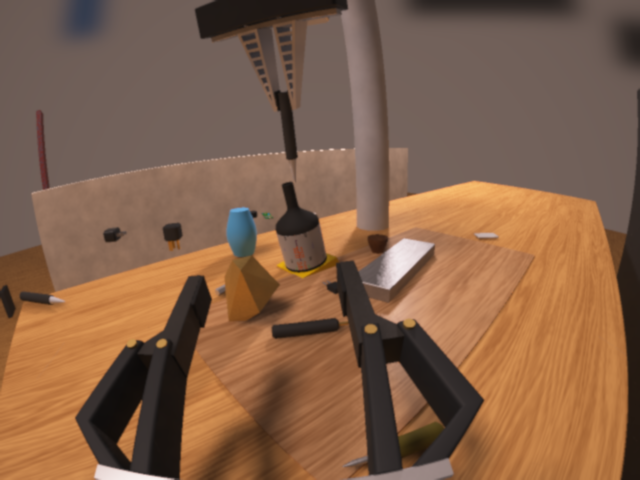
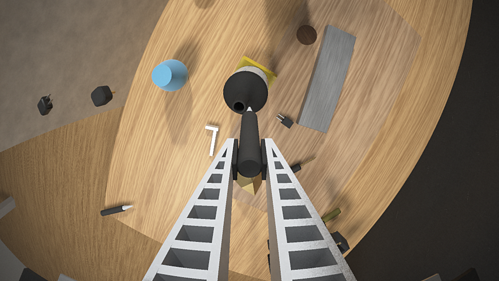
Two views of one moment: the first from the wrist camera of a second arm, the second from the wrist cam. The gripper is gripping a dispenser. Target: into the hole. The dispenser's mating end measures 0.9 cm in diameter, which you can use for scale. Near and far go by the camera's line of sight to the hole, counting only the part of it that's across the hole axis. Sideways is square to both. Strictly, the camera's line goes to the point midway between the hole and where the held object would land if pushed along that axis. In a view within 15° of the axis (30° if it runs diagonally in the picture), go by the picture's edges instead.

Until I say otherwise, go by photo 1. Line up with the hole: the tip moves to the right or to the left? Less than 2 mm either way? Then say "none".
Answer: Left
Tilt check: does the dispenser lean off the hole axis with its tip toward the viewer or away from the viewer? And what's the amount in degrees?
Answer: 2 degrees away
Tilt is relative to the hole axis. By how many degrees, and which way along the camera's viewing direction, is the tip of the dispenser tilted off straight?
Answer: 2° away from the camera
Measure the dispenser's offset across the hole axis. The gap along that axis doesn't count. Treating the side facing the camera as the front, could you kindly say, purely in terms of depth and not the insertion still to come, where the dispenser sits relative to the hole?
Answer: In front of it
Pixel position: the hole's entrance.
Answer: (287,183)
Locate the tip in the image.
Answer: (295,182)
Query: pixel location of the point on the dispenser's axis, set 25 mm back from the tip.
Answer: (292,159)
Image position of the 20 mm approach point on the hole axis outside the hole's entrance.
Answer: (283,166)
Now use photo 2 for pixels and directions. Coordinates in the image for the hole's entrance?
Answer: (238,107)
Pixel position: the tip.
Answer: (249,107)
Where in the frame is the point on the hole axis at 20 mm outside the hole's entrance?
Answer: (235,114)
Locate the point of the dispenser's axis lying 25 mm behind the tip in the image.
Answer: (249,117)
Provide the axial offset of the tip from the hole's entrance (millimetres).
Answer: 0
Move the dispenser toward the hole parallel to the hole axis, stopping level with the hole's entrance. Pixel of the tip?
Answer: (249,107)
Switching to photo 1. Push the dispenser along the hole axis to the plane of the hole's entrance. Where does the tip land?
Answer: (295,182)
